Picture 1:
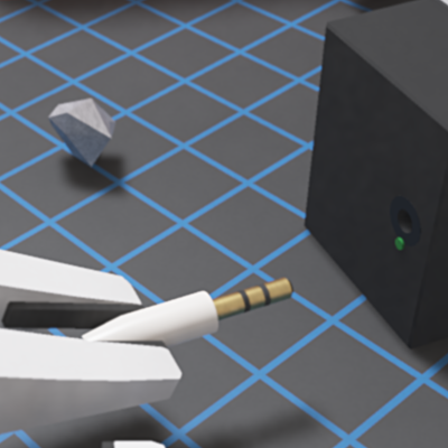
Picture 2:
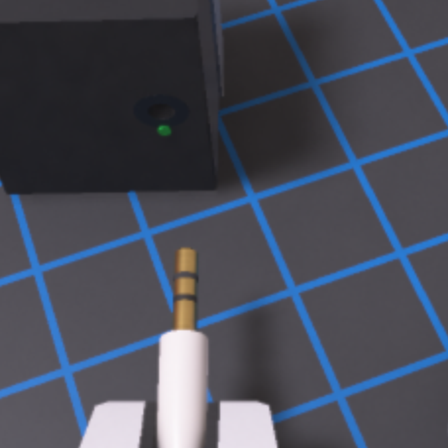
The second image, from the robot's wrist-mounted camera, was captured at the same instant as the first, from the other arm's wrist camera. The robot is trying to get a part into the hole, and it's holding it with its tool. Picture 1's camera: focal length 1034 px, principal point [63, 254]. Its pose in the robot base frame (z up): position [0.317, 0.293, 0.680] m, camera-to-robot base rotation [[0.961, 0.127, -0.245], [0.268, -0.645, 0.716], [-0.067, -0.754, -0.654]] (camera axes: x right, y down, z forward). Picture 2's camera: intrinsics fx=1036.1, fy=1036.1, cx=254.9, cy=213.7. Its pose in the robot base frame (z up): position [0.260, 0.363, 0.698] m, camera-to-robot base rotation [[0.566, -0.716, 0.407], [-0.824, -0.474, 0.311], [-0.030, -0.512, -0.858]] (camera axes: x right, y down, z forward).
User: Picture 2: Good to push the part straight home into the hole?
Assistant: No. Move the part 4.6 mm to the left and 2.0 mm toward the viewer. Then guide it straight in.
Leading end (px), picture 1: [289, 287]
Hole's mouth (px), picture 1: [405, 221]
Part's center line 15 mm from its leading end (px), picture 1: [202, 313]
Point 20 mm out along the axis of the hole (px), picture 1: [296, 253]
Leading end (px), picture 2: [186, 251]
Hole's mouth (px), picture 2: [161, 111]
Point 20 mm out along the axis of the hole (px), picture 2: [155, 223]
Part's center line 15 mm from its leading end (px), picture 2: [184, 346]
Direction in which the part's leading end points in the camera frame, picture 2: [-0.01, -0.86, 0.51]
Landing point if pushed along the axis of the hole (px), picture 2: [190, 120]
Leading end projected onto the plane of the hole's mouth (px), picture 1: [418, 248]
